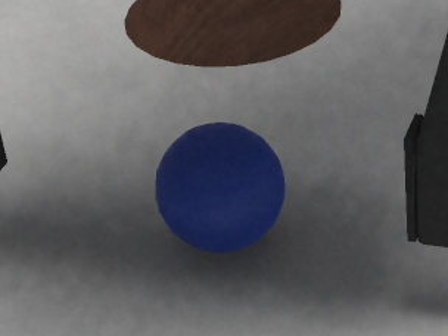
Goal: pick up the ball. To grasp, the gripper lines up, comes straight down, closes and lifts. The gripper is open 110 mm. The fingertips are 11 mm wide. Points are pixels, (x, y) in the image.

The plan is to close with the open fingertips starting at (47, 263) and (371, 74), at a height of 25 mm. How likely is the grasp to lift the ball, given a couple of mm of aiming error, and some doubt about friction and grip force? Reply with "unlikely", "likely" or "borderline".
borderline
